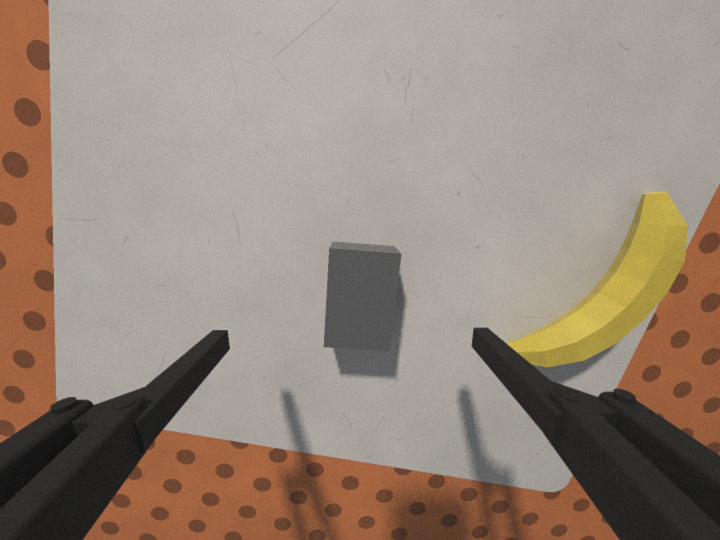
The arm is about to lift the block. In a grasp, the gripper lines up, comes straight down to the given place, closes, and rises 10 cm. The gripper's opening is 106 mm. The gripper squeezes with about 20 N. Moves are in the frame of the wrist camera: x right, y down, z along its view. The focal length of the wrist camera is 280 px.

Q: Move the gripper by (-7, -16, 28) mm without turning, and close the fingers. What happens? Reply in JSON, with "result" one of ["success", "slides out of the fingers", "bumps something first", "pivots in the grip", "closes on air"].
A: {"result": "success"}

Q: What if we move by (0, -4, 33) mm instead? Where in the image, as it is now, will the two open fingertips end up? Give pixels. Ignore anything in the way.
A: (257, 318) and (448, 316)

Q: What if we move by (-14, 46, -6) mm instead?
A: (186, 455) and (444, 450)

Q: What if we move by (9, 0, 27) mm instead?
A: (269, 326) and (468, 325)
